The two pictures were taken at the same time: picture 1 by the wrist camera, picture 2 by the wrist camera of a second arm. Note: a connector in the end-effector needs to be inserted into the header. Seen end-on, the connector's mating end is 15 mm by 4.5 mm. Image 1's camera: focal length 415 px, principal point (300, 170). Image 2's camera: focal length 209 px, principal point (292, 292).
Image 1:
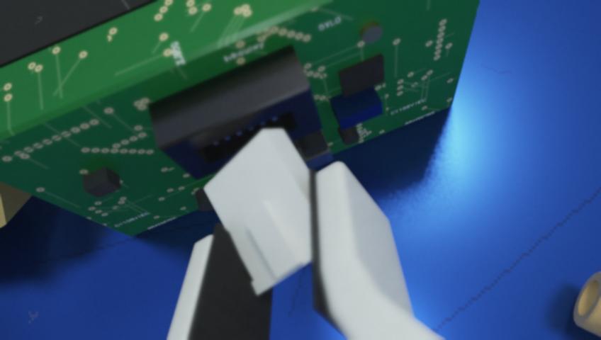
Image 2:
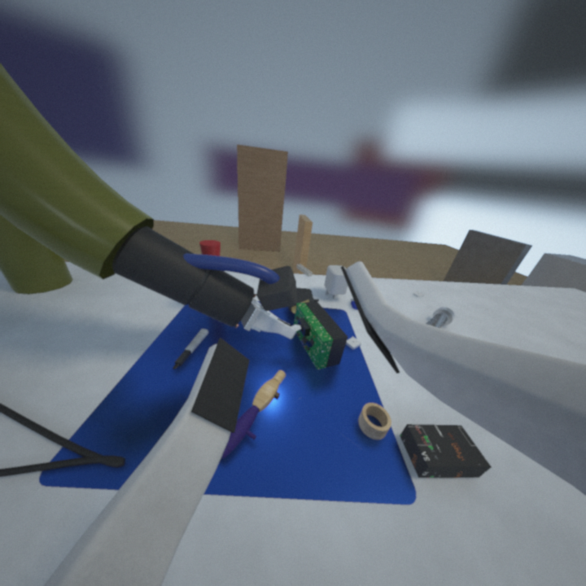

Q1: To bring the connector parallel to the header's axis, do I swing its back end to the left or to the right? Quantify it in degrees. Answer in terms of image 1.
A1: left, 11.6°
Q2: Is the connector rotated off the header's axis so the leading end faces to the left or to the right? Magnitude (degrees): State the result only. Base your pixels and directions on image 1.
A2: left, 11.6°
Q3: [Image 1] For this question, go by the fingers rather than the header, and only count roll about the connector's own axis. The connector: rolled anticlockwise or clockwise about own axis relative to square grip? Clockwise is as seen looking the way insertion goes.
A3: anticlockwise
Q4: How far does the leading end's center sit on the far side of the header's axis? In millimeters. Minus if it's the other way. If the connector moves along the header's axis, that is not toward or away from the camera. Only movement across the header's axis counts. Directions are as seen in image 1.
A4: -0.5
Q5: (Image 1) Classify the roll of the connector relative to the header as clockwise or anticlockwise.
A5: anticlockwise
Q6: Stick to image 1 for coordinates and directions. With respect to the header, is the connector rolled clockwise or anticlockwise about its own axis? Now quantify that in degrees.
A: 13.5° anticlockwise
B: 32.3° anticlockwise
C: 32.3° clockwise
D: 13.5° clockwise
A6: B
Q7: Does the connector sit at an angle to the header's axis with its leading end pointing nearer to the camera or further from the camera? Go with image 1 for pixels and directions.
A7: nearer
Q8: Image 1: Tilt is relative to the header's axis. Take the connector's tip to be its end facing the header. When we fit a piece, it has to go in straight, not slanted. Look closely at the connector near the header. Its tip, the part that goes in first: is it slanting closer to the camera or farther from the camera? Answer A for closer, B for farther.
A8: A
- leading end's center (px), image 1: (241, 158)
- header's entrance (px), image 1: (247, 138)
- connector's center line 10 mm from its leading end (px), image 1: (274, 214)
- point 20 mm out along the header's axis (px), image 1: (288, 260)
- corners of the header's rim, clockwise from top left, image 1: (193, 151), (291, 110), (298, 127), (207, 164)
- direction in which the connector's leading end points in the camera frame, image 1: [-0.51, -0.83, 0.24]
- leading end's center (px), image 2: (298, 326)
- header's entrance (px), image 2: (300, 327)
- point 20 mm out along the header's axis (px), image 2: (286, 329)
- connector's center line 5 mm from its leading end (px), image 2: (295, 328)
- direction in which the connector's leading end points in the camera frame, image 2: [0.86, -0.34, 0.39]
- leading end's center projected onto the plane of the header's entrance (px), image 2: (300, 326)
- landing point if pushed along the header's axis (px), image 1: (235, 141)
